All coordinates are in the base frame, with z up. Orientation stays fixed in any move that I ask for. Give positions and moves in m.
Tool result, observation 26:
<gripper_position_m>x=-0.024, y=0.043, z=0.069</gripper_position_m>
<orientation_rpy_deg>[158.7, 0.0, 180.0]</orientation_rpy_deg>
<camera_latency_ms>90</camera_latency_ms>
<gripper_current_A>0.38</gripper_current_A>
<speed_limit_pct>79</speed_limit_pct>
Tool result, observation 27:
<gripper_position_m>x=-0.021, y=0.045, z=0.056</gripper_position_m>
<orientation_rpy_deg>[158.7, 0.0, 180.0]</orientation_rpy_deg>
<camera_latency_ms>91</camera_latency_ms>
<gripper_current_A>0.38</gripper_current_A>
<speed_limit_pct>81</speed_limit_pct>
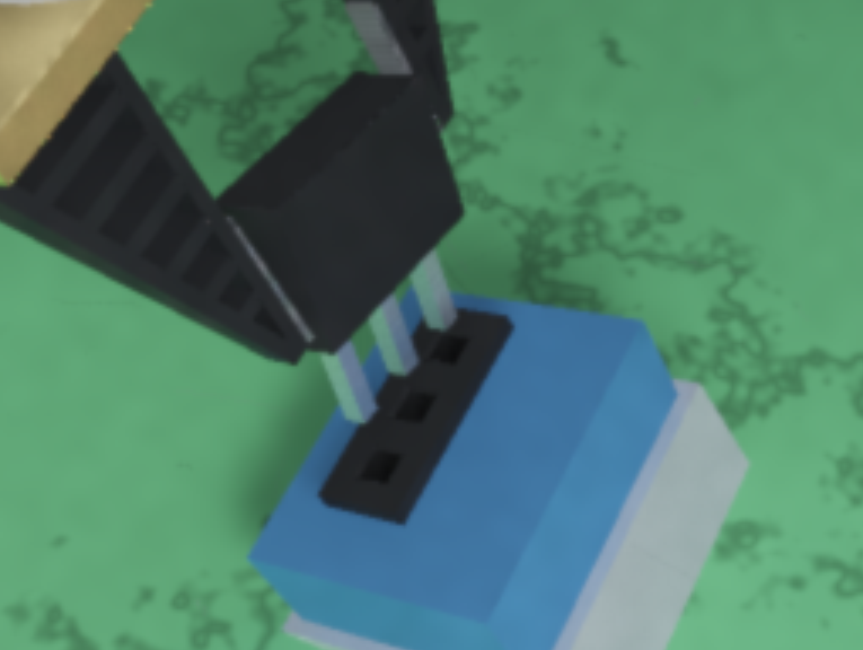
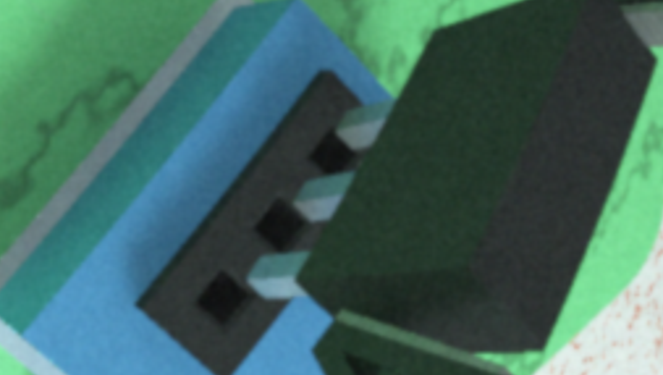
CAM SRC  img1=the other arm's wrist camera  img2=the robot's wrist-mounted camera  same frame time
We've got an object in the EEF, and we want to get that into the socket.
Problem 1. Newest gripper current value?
0.38 A
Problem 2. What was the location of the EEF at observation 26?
x=-0.024, y=0.043, z=0.069
